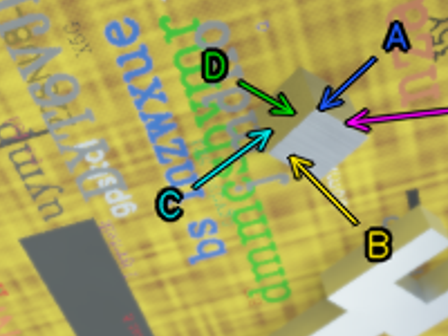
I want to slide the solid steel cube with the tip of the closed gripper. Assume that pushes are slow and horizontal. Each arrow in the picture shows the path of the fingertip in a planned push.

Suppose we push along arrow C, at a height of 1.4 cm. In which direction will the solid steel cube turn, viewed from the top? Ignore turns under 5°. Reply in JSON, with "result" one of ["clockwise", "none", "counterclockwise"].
{"result": "clockwise"}

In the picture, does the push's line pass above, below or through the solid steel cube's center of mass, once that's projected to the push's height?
Above it
